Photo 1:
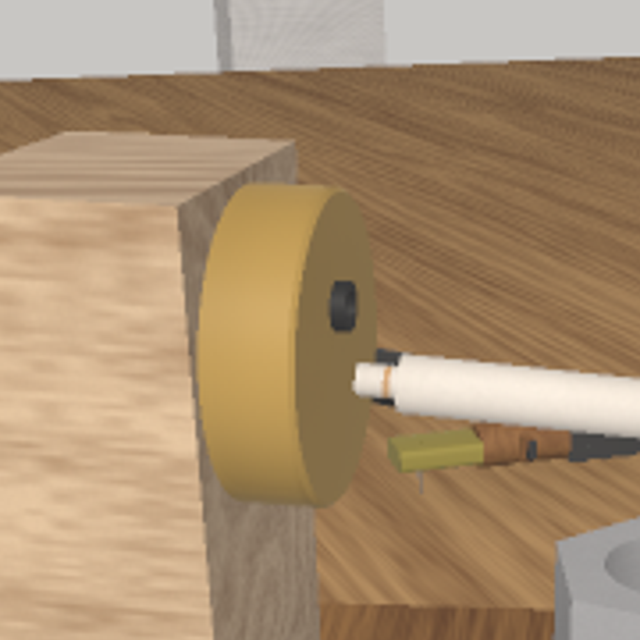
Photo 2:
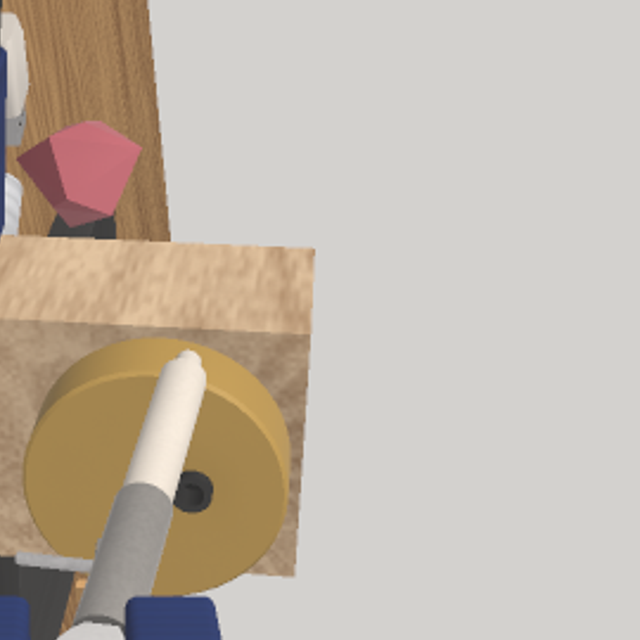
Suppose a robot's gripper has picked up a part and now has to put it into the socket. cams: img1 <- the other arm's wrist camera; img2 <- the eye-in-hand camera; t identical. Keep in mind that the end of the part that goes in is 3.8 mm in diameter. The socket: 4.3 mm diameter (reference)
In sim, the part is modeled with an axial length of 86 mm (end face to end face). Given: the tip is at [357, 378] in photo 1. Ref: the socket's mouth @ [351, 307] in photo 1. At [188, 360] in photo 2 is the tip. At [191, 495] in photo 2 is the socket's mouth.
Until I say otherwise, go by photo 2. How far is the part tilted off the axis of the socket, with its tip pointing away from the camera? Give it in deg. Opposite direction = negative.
-4

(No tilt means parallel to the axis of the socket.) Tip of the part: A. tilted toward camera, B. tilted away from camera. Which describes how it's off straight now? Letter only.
A
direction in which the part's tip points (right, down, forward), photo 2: [0.22, -0.55, 0.81]

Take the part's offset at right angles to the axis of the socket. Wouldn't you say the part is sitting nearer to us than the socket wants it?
Yes

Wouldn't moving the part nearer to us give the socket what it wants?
No
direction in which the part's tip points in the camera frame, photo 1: [-0.99, -0.11, 0.01]
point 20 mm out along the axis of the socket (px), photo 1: [497, 315]
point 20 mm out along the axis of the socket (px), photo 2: [179, 566]
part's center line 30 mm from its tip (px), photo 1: [614, 405]
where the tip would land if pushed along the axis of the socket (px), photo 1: [288, 374]
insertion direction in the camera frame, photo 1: [-0.99, -0.07, 0.10]
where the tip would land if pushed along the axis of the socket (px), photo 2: [193, 335]

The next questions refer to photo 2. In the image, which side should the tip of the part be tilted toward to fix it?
Left

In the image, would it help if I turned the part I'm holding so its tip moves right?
No
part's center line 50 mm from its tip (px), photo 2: [123, 573]
